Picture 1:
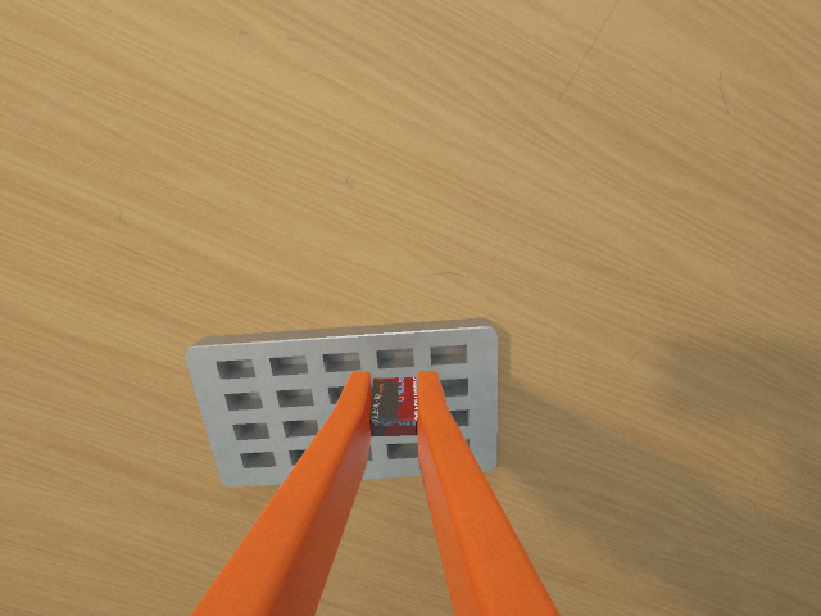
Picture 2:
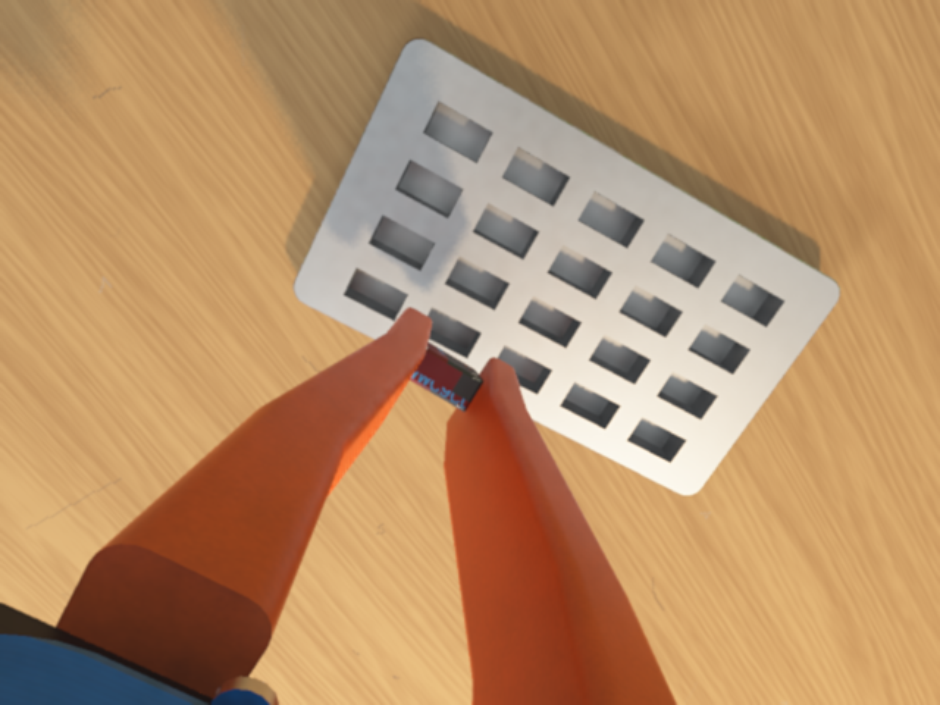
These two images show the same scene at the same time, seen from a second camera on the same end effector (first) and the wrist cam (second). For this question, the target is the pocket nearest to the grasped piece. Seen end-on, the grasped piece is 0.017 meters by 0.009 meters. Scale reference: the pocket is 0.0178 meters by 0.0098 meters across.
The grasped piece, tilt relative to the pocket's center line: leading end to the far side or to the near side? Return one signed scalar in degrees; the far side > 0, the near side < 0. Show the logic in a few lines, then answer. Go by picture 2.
Leading end at (439, 367)
20 mm back along its center line: (444, 378)
If it were straight, that would be at (436, 393)
The difference has a component of 15.4 px to the near side
At about 3.79 px/mm, that's 15.4 / 3.79 = 4.1 mm
Its back end leans asin(4.1 / 20) = 12° that way, so its leading end points to the far side
Final answer: +12
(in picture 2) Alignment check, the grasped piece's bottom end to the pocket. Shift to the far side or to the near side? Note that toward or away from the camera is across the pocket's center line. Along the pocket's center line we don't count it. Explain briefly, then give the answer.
Picture 2: leading end at (439, 367), pocket at (449, 333)
Picture 1: leading end at (394, 384), pocket at (395, 358)
Let g be the gap along the axis, d the offset away from picture 2's camera, and s the offset to the right in picture 2
s ≈ -1.7 mm
In picture 2 it looks 9.6 mm out along the axis: 0.28 g + 0.96 d + 0.01 s = 9.6
In picture 1 it looks 10.5 mm out along the axis: 0.44 g - 0.78 d + 0.45 s = 10.5
Solving: g = 28.6 mm, d = 1.7 mm
Final answer: near side
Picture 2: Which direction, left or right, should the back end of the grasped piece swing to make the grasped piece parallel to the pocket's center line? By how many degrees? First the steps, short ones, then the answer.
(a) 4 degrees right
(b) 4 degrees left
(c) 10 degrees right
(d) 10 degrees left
Leading end at (439, 367)
20 mm back along its center line: (444, 378)
If it were straight, that would be at (436, 393)
The difference has a component of 6.1 px right
At about 4.05 px/mm, that's 6.1 / 4.05 = 1.5 mm
Its back end leans asin(1.5 / 20) = 4° that way, so its leading end points left
Final answer: b
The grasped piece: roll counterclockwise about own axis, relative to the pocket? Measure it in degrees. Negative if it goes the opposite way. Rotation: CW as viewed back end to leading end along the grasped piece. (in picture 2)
-3
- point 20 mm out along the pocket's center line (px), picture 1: (393, 379)
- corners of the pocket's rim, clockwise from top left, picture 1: (376, 350), (412, 348), (414, 366), (378, 369)
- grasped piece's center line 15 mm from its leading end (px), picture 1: (394, 412)
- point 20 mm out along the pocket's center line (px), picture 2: (447, 352)
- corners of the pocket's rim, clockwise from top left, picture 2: (432, 306), (482, 333), (467, 359), (417, 333)
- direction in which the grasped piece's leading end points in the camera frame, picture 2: [-0.10, -0.13, 0.99]
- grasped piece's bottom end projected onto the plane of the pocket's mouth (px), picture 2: (443, 338)
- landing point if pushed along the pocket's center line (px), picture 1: (396, 354)
